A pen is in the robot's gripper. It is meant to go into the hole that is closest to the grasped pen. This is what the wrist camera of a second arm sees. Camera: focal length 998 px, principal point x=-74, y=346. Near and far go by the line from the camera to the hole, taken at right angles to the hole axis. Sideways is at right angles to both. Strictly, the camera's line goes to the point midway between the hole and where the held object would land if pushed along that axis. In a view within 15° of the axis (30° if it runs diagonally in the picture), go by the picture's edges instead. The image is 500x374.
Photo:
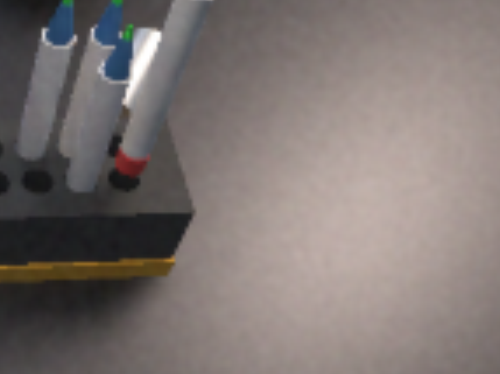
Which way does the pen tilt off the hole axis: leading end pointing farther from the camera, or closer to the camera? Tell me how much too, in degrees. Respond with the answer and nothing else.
0 degrees
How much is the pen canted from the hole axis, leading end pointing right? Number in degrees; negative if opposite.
0
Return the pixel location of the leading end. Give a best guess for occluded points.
x=129, y=166
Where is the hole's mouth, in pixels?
x=123, y=179
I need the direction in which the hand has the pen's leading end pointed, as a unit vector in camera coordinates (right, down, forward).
[-0.08, 0.51, 0.85]
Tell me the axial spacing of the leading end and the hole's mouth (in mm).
6 mm
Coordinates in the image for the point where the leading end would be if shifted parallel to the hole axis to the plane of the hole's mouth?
x=124, y=178
